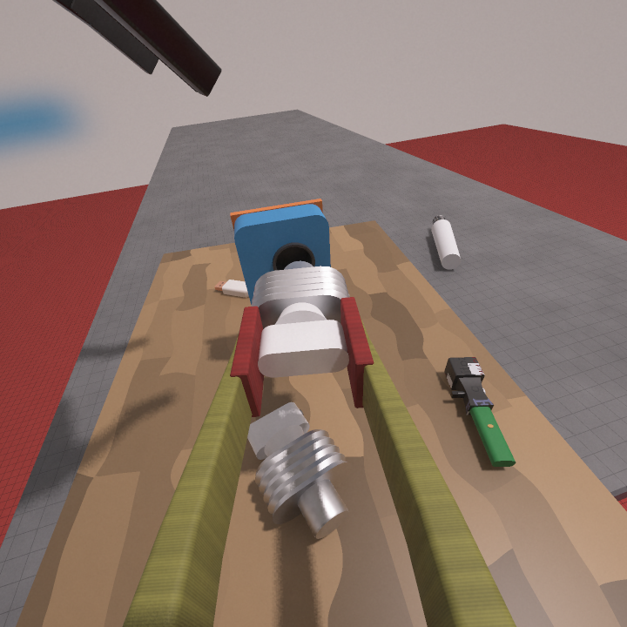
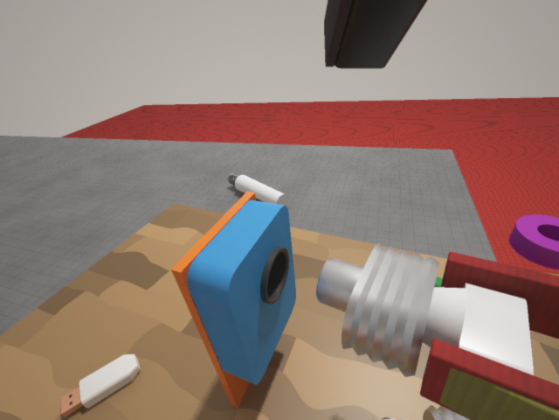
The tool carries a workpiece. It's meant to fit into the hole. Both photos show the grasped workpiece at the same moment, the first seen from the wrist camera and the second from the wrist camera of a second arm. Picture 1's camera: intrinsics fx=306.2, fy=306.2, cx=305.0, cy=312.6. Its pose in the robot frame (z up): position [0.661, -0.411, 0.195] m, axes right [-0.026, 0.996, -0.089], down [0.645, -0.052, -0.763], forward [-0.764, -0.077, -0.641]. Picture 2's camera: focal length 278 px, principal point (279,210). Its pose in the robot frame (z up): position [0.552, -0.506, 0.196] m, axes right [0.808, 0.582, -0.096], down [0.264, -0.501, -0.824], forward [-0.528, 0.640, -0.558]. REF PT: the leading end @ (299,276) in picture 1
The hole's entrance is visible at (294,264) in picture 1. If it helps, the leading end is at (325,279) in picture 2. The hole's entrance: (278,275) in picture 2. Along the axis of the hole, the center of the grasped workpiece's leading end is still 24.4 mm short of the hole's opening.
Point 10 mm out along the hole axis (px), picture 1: (296,272)
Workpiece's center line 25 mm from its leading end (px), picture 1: (300,300)
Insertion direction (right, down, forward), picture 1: [-0.18, -0.62, 0.76]
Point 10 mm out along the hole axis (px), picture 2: (297,280)
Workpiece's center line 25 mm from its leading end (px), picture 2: (381,298)
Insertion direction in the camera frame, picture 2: [-0.91, -0.15, 0.38]
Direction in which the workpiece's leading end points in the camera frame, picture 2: [-0.84, -0.18, 0.51]
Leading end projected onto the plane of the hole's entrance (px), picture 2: (277,267)
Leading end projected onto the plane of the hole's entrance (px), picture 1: (293,256)
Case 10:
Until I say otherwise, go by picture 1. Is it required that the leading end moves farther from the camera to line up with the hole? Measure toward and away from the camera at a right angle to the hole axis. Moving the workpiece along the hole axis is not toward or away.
Yes
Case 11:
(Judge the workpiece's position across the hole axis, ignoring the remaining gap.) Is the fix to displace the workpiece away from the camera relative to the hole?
Yes
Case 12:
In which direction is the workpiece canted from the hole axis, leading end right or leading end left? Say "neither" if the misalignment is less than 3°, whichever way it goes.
Right
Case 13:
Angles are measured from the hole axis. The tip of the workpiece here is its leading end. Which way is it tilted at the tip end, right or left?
right
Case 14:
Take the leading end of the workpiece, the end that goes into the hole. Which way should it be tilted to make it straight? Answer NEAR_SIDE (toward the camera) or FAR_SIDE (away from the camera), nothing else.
NEAR_SIDE
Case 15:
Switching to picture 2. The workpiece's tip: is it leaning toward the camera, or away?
away
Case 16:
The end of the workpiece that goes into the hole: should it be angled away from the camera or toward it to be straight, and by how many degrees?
Toward the camera, 8°
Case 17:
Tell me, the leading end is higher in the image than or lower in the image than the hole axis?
Higher
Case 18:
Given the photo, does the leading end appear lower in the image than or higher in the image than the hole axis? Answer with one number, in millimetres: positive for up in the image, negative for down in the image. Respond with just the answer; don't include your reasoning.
3.9
